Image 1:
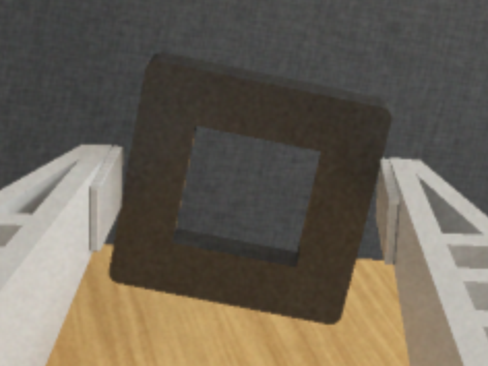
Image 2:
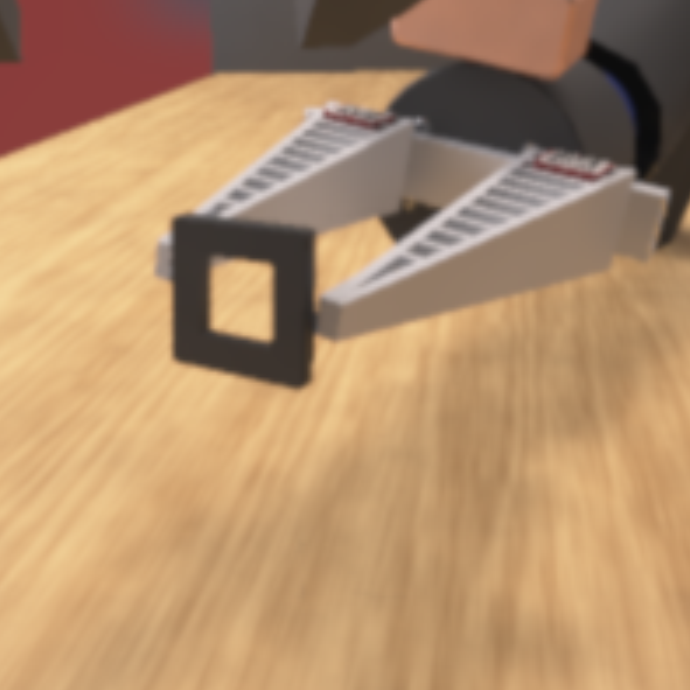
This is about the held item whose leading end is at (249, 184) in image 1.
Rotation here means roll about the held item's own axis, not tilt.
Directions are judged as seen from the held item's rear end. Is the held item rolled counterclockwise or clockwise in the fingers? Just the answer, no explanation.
clockwise
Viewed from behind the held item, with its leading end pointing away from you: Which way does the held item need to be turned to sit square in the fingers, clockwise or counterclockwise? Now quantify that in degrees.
9° counterclockwise
